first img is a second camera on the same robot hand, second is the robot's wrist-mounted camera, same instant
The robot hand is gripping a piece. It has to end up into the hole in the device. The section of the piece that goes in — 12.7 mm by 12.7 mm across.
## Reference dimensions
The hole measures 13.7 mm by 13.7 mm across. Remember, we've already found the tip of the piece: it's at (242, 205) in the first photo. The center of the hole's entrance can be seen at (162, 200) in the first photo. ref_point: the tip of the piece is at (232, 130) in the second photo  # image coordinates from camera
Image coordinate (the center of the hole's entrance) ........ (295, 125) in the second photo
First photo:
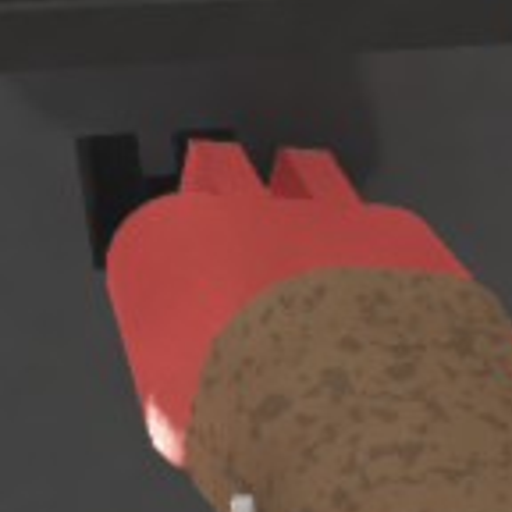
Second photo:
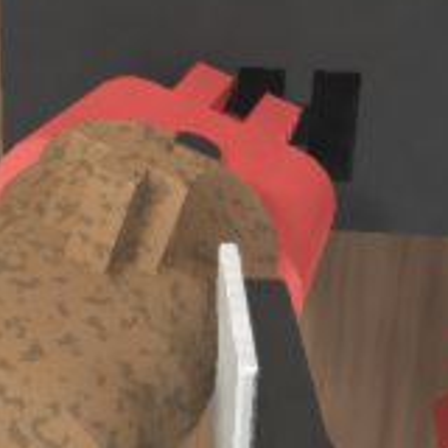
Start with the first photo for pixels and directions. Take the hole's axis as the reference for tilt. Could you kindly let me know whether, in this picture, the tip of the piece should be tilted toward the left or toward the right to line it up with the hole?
The tip should be tilted toward the right.
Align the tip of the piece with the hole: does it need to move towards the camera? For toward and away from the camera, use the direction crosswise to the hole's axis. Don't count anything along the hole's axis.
No
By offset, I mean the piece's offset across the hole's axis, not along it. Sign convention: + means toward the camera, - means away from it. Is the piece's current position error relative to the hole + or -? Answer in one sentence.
The error is +.
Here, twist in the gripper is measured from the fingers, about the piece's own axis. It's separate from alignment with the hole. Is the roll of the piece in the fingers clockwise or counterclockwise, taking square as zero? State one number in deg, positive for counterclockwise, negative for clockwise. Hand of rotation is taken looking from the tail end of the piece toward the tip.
-17
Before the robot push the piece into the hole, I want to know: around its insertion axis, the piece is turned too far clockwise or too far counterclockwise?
Too far clockwise
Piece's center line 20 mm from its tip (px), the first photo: (312, 329)
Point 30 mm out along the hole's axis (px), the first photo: (160, 402)
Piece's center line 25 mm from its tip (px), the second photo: (160, 224)
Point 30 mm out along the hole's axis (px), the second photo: (295, 254)
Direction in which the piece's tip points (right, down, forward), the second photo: [0.37, -0.42, 0.83]
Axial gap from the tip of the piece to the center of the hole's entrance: 2.0 mm
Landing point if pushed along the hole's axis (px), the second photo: (233, 123)
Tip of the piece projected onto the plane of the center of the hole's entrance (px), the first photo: (242, 194)
